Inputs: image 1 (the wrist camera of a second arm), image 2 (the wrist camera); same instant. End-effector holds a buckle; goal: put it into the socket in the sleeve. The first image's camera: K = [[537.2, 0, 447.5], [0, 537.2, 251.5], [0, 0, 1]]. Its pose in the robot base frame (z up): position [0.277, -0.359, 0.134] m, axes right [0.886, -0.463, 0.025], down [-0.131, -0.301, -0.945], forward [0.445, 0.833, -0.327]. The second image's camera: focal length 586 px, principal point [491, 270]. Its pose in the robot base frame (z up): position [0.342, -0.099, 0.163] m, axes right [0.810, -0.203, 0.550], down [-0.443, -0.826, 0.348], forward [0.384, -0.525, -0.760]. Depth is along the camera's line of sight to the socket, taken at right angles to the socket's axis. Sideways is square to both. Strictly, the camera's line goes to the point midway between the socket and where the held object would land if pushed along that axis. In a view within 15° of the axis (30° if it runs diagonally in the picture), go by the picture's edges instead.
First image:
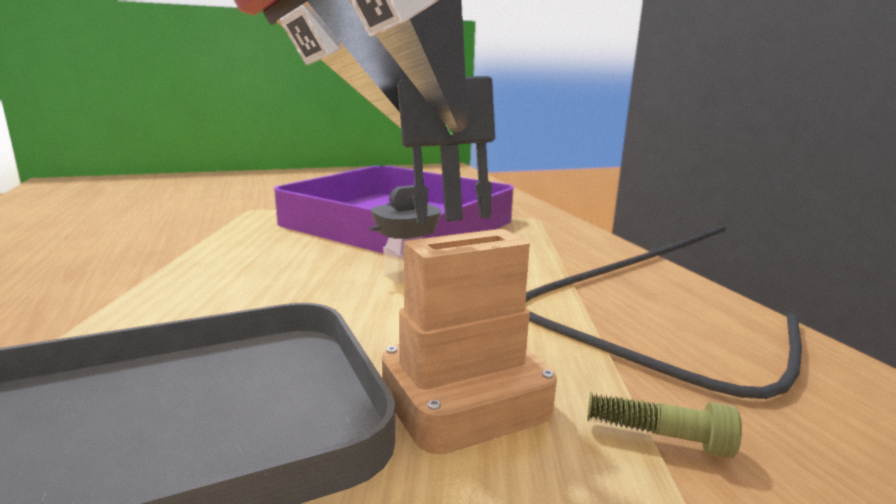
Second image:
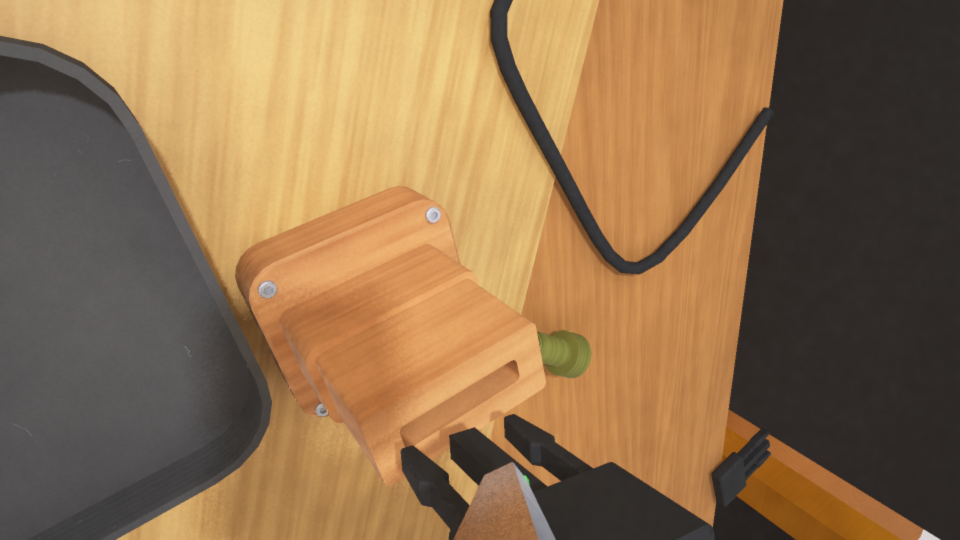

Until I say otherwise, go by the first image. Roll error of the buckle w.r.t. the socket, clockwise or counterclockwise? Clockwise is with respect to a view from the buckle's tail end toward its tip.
clockwise

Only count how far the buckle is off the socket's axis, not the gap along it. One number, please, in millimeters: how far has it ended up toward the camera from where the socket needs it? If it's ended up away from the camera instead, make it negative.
+3.1 mm

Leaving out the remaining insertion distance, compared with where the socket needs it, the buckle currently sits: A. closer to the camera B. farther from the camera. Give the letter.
A

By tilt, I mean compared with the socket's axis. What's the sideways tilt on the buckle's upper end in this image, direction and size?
Left, 6°

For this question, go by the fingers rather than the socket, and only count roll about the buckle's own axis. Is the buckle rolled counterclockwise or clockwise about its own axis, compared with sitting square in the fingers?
clockwise

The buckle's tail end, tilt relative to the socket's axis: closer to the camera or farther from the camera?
farther

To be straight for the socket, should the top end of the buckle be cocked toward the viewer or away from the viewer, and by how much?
Toward the viewer, 11°
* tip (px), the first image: [454, 220]
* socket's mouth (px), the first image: [467, 242]
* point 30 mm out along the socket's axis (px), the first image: [470, 163]
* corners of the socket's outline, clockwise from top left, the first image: [426, 244], [497, 235], [506, 240], [434, 249]
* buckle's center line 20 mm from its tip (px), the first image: [450, 165]
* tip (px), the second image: [461, 441]
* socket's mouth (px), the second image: [462, 402]
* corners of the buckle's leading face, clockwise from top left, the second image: [400, 448], [515, 413], [516, 435], [402, 473]
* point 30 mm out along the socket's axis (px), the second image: [546, 486]
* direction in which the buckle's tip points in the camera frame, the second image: [-0.50, -0.16, 0.85]
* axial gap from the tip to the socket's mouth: 9.3 mm
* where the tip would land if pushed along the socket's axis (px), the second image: [439, 417]
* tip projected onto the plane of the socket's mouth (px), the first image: [453, 244]

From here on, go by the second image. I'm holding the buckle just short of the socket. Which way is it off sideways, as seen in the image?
Left.

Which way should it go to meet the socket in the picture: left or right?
Right
